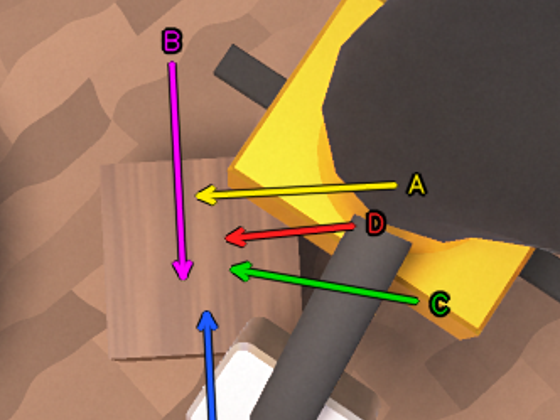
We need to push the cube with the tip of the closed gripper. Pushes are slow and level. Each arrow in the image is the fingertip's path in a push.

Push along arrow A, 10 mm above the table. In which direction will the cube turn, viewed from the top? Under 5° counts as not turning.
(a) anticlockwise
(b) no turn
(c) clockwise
a
